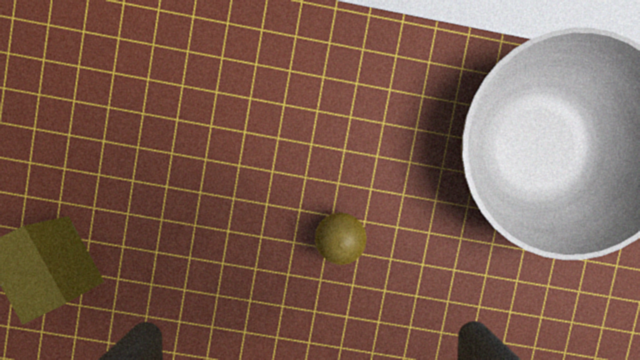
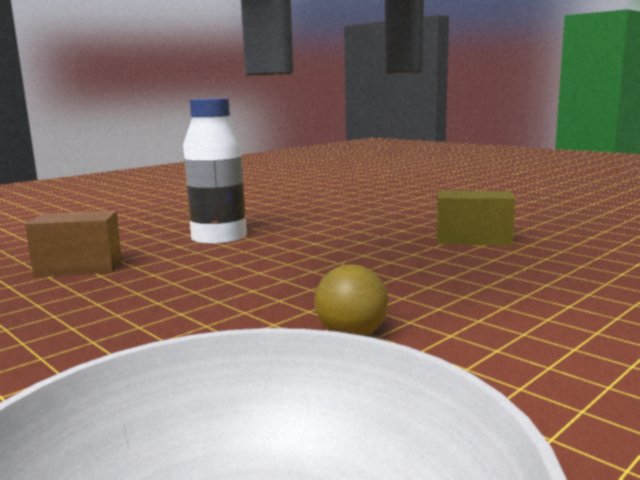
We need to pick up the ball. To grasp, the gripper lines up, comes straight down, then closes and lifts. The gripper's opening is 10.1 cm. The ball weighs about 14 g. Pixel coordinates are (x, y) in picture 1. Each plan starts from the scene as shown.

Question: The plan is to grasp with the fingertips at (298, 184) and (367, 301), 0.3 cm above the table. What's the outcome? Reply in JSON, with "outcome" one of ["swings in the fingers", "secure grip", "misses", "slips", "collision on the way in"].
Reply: {"outcome": "secure grip"}

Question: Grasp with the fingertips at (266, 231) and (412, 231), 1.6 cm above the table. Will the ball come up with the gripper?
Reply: Yes.

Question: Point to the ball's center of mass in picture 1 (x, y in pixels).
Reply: (340, 238)

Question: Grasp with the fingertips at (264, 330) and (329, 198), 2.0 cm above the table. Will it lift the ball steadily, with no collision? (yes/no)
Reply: no

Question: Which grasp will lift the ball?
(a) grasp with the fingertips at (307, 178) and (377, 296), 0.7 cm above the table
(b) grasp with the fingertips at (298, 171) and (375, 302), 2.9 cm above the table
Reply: (a)

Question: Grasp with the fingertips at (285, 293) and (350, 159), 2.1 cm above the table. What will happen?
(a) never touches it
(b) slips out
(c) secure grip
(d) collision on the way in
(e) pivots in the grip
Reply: b

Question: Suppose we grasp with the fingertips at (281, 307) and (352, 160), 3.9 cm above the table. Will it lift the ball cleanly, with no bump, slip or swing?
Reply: No

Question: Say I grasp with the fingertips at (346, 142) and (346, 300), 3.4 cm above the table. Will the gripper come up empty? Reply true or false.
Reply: true
